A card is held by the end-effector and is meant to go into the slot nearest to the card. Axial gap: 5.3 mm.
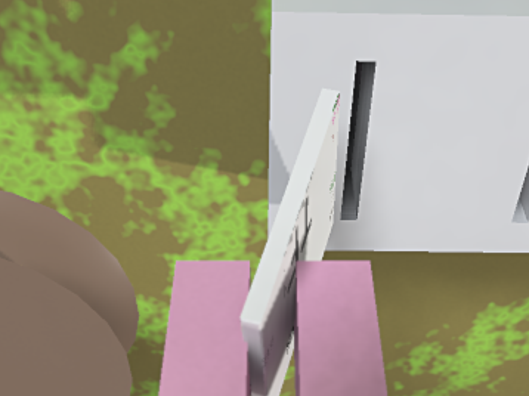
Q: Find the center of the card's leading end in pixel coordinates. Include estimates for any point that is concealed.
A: (328, 161)

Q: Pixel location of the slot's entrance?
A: (356, 147)

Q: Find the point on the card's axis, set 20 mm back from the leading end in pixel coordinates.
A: (286, 288)

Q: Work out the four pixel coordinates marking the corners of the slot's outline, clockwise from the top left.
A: (356, 60), (376, 61), (357, 220), (340, 220)

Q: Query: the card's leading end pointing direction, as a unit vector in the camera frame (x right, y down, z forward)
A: [0.28, -0.84, 0.46]

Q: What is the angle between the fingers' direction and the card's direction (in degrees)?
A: 21

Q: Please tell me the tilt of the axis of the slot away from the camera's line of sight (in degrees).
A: 33

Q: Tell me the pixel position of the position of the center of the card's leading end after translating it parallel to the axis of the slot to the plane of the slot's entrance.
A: (326, 138)

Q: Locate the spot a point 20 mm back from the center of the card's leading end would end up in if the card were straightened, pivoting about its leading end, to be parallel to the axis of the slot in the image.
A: (337, 265)

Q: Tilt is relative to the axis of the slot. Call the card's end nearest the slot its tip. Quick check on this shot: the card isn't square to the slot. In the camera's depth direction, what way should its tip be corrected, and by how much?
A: Away from the camera, 12°

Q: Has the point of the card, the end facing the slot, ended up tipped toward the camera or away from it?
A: Toward the camera

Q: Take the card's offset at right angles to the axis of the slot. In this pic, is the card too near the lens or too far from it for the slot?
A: Too near

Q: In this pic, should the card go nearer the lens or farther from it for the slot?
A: Farther

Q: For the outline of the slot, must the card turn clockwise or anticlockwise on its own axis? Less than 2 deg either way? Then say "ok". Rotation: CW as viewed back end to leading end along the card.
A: ok

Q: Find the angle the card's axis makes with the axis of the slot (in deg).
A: 21
